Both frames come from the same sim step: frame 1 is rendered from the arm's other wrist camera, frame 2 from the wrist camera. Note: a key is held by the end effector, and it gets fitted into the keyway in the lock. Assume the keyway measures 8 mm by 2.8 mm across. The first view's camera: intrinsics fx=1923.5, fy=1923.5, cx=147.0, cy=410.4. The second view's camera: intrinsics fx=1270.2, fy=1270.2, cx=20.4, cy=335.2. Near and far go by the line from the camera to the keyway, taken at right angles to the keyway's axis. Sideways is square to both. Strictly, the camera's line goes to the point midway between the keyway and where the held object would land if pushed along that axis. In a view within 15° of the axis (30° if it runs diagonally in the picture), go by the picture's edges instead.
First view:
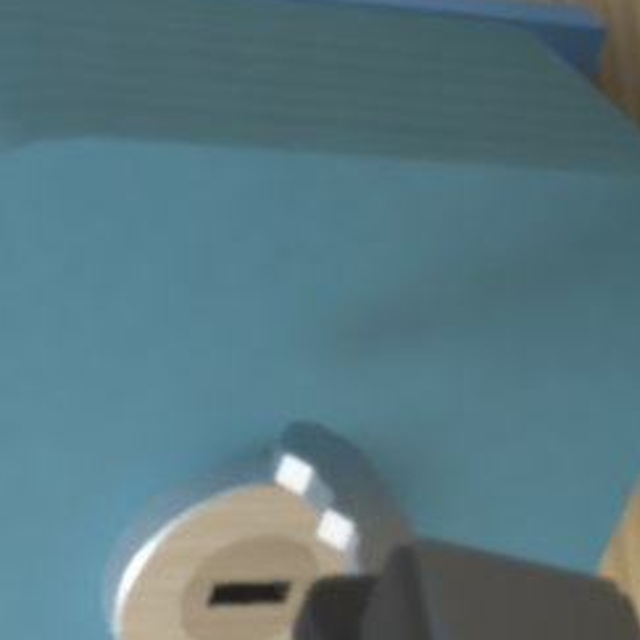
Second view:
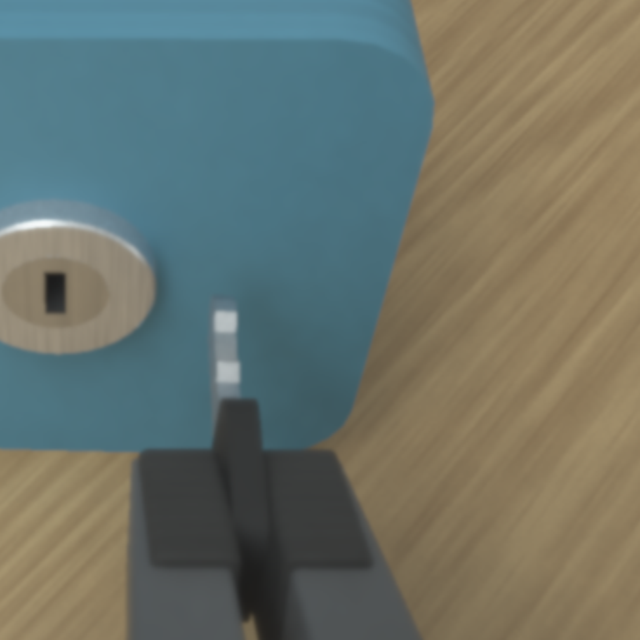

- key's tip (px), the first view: (298, 434)
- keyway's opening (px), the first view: (249, 593)
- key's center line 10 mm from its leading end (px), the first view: (344, 508)
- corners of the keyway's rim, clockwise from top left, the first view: (213, 582), (293, 580), (284, 603), (205, 606)
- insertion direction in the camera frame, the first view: [-0.32, -0.58, 0.75]
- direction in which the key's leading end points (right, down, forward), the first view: [-0.31, -0.58, 0.75]
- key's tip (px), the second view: (220, 301)
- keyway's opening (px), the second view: (55, 293)
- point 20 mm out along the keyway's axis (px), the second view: (49, 421)
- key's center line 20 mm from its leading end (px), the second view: (229, 434)
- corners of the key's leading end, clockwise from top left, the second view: (211, 294), (232, 295), (229, 308), (209, 307)
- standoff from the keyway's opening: 4 mm
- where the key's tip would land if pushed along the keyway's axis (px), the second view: (219, 279)
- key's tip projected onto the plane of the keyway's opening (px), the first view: (282, 409)

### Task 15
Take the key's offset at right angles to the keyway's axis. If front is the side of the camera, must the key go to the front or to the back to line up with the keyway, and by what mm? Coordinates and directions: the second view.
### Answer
To the back, 2 mm.

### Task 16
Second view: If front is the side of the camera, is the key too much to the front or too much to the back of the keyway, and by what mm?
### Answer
Too much to the front, 2 mm.

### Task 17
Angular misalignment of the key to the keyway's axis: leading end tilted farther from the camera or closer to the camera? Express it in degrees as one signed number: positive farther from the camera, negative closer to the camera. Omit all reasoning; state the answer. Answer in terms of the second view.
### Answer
+1

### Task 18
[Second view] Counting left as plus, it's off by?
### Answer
-21 mm

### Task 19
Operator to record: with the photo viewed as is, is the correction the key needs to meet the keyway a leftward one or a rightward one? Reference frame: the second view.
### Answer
Leftward

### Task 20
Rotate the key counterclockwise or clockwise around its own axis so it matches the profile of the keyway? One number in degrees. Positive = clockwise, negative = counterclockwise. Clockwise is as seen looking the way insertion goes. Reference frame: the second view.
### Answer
-2

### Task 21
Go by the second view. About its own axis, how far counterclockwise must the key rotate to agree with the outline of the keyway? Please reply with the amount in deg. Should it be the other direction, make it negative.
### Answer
+2
